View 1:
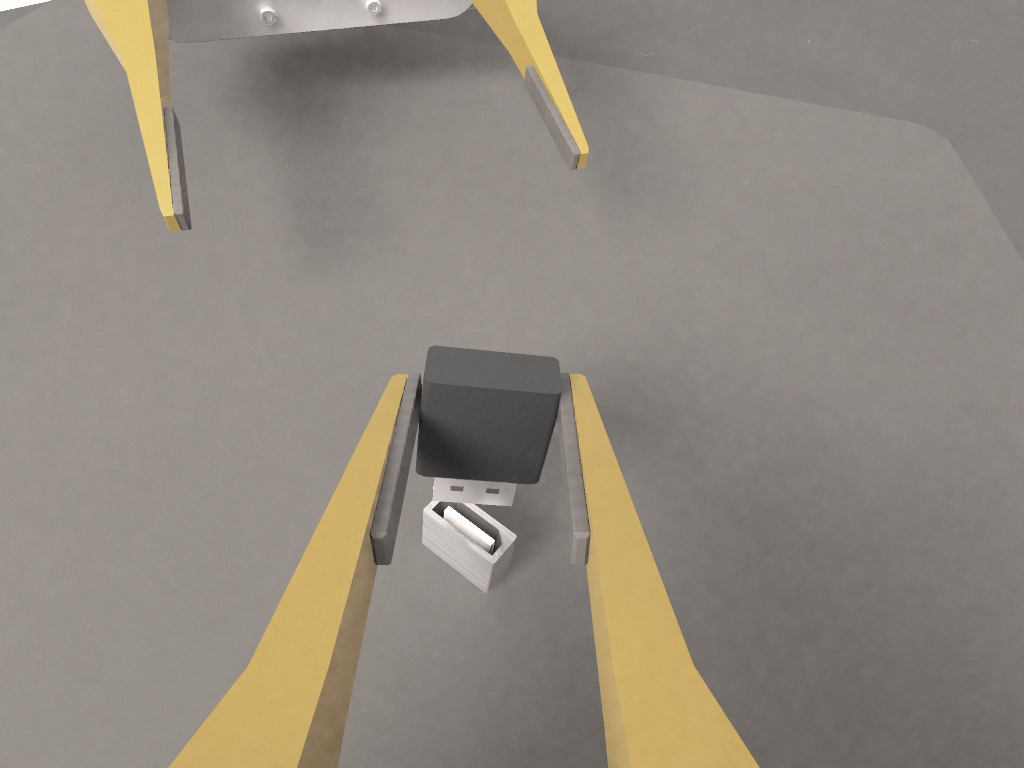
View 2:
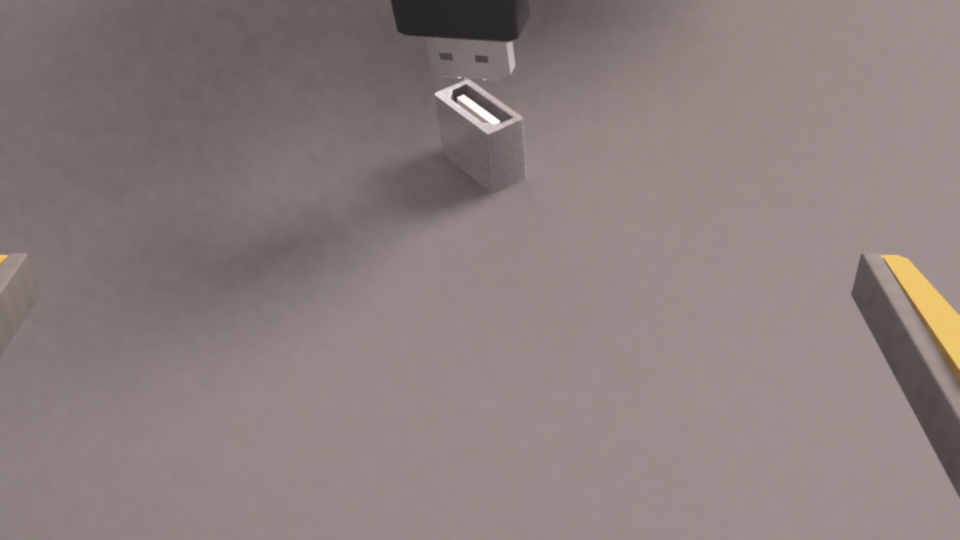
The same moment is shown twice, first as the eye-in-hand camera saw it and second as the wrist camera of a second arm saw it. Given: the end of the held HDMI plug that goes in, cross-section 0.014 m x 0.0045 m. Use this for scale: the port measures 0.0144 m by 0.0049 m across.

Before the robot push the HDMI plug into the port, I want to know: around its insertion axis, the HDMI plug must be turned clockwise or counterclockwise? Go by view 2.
Clockwise

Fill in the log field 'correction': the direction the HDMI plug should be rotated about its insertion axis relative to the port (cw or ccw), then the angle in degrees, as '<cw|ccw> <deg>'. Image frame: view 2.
cw 37

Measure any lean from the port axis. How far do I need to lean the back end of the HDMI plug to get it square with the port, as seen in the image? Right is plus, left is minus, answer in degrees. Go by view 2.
3°

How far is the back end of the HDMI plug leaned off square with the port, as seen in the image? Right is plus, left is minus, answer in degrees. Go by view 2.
-3°

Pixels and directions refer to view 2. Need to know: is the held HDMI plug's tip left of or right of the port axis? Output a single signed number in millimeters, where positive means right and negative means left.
0

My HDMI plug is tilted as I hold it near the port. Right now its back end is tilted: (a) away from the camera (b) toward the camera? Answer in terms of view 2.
b

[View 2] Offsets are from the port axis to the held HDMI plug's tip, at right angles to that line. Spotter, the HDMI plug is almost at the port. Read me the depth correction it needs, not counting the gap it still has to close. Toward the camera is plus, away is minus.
-2 mm

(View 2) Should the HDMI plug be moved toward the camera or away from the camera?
away from the camera
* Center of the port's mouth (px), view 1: (469, 523)
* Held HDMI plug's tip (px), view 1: (472, 494)
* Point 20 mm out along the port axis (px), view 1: (478, 462)
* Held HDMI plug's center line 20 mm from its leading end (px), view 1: (485, 418)
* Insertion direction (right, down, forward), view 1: [-0.12, 0.65, 0.75]
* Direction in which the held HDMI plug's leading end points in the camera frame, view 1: [-0.15, 0.71, 0.69]
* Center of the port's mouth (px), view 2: (477, 105)
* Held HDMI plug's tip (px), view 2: (471, 71)
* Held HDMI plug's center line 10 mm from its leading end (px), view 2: (462, 19)
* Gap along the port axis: 8 mm
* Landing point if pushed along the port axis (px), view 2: (475, 110)
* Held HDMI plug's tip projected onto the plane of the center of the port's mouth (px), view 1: (469, 515)

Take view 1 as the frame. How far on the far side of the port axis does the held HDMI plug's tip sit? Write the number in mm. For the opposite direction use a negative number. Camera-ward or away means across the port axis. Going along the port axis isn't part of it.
2

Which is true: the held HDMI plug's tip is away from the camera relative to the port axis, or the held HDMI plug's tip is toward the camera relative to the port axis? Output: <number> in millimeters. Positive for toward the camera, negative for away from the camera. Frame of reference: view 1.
-2
